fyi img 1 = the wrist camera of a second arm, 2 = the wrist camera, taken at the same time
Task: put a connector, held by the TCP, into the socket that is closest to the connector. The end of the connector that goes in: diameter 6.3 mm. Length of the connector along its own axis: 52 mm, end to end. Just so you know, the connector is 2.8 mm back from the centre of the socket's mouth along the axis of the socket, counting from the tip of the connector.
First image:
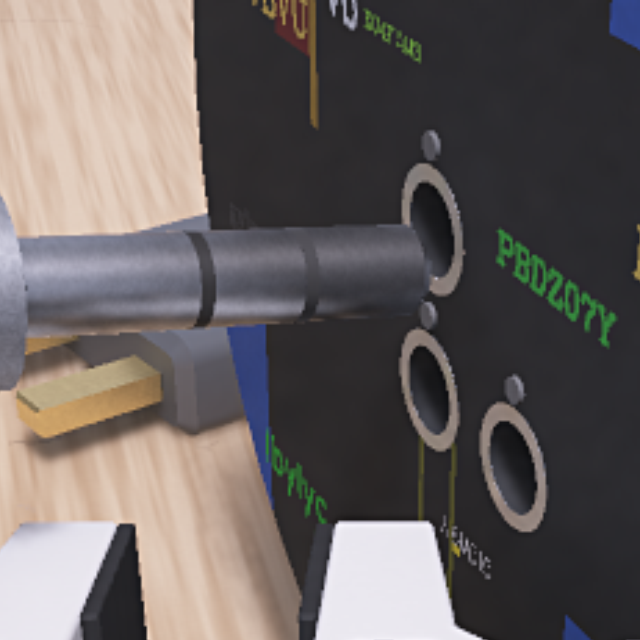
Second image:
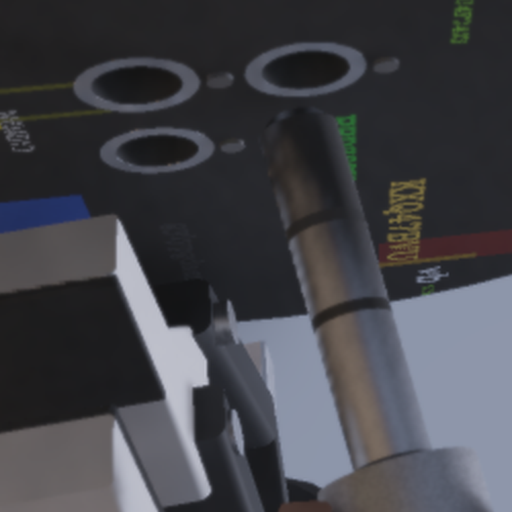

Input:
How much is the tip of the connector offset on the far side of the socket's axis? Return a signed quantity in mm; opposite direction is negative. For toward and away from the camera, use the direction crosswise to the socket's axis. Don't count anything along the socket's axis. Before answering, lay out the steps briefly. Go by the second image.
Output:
The second image: tip at (294, 120), socket at (305, 69)
The first image: tip at (416, 269), socket at (432, 230)
Let g be the gap along the axis, d the offset away from the second image's camera, and s the offset to the right in the second image
s ≈ -1.4 mm
In the second image it looks 3.8 mm out along the axis: 0.91 g + 0.42 d = 3.8
In the first image it looks 1.6 mm out along the axis: 0.9 g - 0.39 d - 0.18 s = 1.6
Solving: g = 2.8 mm, d = 3.0 mm
=> 3.0
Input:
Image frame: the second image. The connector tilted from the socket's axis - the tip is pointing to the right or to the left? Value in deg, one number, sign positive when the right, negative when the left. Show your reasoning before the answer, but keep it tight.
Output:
Tip at (294, 120)
30 mm back along its center line: (397, 474)
If it were straight, that would be at (345, 485)
The difference has a component of 52.9 px to the right
At about 13.01 px/mm, that's 52.9 / 13.01 = 4.1 mm
Its rear end leans asin(4.1 / 30) = 8° that way, so its tip points to the left
=> -8
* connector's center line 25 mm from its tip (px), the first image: (73, 285)
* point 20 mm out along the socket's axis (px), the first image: (171, 278)
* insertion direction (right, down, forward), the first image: [0.87, -0.26, 0.41]
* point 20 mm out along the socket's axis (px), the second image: (340, 313)
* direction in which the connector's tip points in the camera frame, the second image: [-0.29, -0.95, 0.13]
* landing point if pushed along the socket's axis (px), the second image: (290, 87)
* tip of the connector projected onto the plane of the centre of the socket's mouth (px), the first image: (451, 262)
